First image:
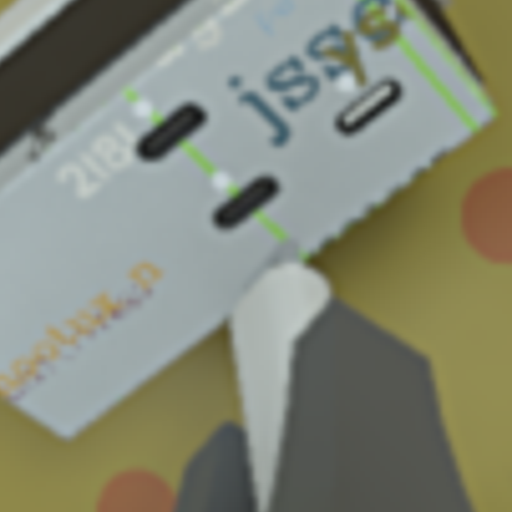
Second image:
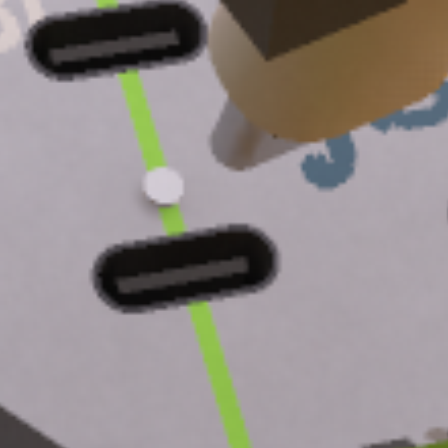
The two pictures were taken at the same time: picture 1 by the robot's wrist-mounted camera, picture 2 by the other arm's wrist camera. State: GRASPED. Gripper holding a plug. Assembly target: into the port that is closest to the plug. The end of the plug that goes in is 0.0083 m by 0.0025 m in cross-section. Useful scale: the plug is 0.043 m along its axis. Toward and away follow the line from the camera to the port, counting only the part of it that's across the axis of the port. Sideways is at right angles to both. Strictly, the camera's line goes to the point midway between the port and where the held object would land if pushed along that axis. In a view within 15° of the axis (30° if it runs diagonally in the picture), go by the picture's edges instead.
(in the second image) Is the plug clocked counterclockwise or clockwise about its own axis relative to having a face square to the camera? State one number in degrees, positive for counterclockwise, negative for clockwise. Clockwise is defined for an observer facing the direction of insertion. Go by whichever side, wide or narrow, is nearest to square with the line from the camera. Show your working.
Across its tip, its midline runs from (276, 101) to (304, 147)
Square to the camera, that would run from (265, 111) to (315, 137)
So it's rolled about 35° clockwise
Answer: -35

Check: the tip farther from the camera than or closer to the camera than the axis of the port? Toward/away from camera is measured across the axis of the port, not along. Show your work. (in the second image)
The second image: tip at (290, 124), port at (186, 268)
The first image: tip at (271, 266), port at (245, 202)
Let g be the gap along the axis, d the offset away from the second image's camera, and s the offset to the right in the second image
s ≈ 1.3 mm
In the second image it looks 7.8 mm out along the axis: 0.46 g + 0.89 d - 0.01 s = 7.8
In the first image it looks 7.2 mm out along the axis: 0.53 g - 0.84 d + 0.13 s = 7.2
Solving: g = 14.9 mm, d = 1.1 mm
Answer: Farther

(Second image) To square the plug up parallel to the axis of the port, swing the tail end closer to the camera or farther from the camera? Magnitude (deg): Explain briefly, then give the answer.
If it were straight, the plug would be seen about 31° from end-on
It's seen about 31° from end-on
Its tail end leans 31 - 31 = 0°
Answer: 0°

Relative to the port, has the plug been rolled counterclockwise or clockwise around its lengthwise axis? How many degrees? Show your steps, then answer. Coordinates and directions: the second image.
Across its tip, its midline runs from (276, 101) to (304, 147)
Matched to the port, that would run from (283, 99) to (298, 148)
So it's rolled about 14° counterclockwise
Answer: 14° counterclockwise

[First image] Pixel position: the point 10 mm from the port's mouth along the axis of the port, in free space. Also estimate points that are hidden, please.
(254, 249)

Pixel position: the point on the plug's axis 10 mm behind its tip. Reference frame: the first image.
(283, 321)

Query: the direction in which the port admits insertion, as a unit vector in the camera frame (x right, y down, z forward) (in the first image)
[-0.23, -0.56, 0.79]

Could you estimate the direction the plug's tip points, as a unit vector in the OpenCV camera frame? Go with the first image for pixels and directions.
[-0.23, -0.56, 0.79]

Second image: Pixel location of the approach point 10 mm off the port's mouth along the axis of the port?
(231, 178)

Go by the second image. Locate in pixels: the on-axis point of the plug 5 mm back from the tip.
(318, 71)

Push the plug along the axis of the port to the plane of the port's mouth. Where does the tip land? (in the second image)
(218, 262)

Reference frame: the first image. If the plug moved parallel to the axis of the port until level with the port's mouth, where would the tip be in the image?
(256, 194)
